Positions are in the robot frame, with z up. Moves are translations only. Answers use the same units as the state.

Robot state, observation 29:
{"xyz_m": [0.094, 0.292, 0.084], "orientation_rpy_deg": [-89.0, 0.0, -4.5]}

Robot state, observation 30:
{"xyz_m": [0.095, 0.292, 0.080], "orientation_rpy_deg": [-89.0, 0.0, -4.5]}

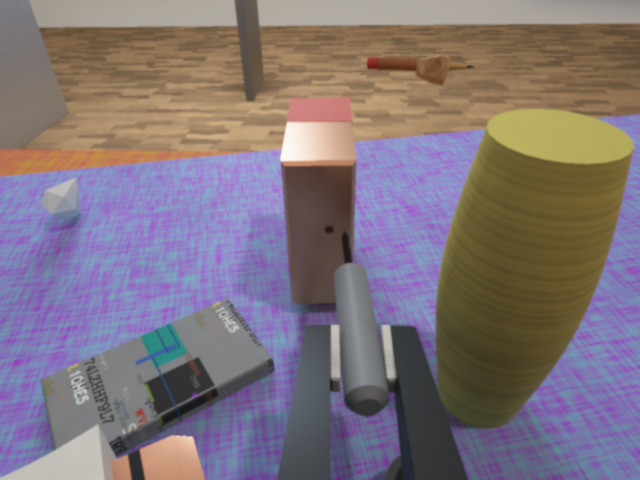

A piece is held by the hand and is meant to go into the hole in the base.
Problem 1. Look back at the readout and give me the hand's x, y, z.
[0.095, 0.292, 0.080]

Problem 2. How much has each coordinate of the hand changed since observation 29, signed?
[0.001, 0.000, -0.004]

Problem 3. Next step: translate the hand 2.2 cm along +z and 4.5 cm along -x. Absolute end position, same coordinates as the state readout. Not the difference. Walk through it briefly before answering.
Now at [0.095, 0.292, 0.080]
Move by [-0.045, 0.000, 0.022]
x: 0.095 - 0.045 = 0.050
y: 0.292 + 0.000 = 0.292
z: 0.080 + 0.022 = 0.102
=> [0.050, 0.292, 0.102]

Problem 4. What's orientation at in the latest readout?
[-89.0, 0.0, -4.5]
